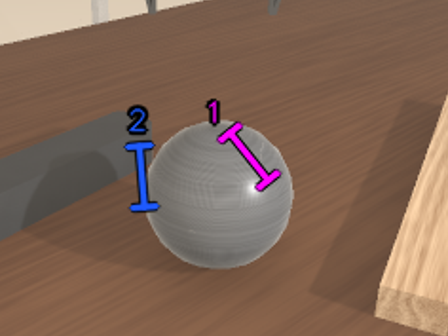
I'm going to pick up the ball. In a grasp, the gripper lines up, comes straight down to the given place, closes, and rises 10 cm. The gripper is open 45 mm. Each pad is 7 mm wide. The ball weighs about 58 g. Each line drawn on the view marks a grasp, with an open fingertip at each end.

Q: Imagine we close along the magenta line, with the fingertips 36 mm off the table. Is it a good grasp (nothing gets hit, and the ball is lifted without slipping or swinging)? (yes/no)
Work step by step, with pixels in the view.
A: Open fingertips: (230, 132) and (268, 180)
Way in: a finger hits the ball at (262, 144).
Answer: no
